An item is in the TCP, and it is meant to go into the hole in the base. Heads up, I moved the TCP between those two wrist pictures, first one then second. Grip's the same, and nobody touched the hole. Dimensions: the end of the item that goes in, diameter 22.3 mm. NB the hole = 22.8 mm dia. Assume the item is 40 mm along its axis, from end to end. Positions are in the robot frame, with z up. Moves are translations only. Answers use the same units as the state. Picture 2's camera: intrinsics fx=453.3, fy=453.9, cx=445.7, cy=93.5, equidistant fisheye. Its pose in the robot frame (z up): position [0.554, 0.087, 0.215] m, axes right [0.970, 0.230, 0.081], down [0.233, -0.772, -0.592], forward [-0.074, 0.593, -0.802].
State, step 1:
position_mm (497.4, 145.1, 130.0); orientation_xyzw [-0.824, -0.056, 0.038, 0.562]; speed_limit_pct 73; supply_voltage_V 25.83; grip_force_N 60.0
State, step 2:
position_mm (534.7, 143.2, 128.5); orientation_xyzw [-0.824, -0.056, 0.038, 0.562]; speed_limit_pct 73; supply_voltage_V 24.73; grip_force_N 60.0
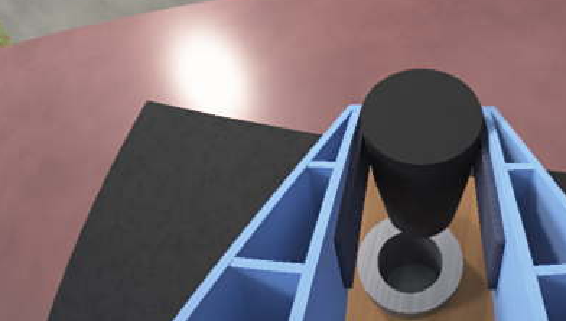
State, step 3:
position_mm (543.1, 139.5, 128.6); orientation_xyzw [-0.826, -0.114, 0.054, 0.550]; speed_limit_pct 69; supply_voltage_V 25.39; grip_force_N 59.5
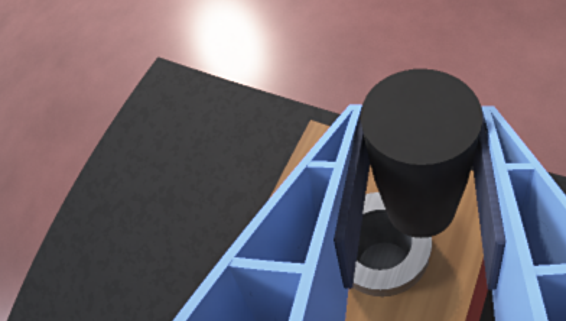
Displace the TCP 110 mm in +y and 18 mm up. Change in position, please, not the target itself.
(0.0, 110.0, 18.0)
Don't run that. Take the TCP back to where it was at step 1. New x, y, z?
(497.4, 145.1, 130.0)
